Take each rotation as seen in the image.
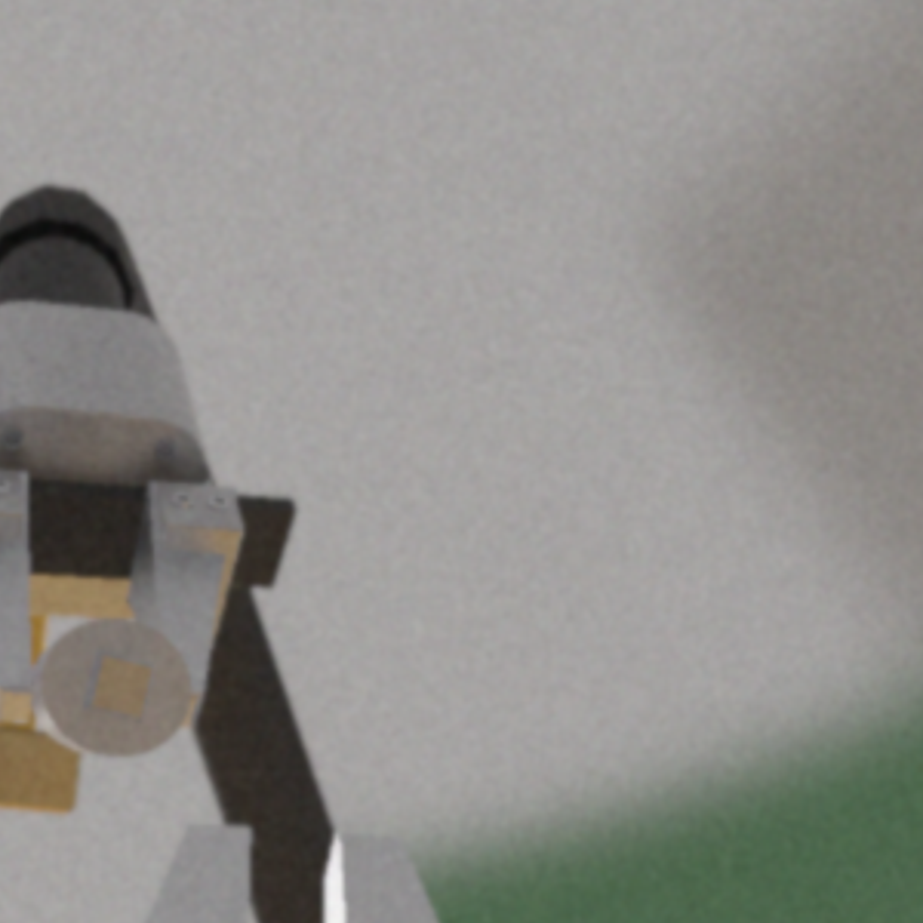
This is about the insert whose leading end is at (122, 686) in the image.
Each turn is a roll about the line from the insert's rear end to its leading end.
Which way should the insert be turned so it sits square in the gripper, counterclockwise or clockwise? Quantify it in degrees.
Counterclockwise, 11.6 deg
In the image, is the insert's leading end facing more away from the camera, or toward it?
Toward
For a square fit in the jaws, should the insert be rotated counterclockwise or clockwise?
Counterclockwise
